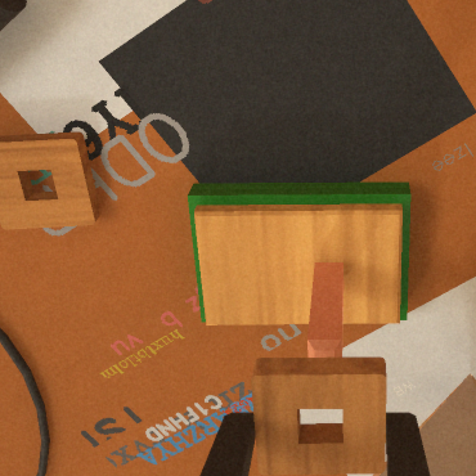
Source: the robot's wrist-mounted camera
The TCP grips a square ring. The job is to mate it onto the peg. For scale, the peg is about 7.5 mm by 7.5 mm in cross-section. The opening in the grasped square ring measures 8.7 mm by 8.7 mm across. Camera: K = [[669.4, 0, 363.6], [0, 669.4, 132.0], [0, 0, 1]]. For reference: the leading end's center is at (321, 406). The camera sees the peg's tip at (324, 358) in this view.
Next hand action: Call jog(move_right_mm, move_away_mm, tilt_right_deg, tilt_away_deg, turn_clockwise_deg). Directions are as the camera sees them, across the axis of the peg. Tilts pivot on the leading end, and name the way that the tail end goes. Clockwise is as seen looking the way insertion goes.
jog(0.1, 0.1, 0, 0, 0)
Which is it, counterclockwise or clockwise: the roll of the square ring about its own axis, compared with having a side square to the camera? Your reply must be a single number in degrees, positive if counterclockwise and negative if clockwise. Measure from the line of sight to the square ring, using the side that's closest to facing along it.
+4
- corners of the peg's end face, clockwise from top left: (314, 350), (334, 350), (334, 365), (315, 366)
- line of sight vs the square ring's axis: 44 degrees
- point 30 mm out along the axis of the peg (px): (317, 475)
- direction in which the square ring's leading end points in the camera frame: [-0.01, -0.38, 0.93]
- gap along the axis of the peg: 14.1 mm
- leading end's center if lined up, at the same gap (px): (321, 407)
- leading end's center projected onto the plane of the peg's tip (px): (324, 358)
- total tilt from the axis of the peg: 0 degrees
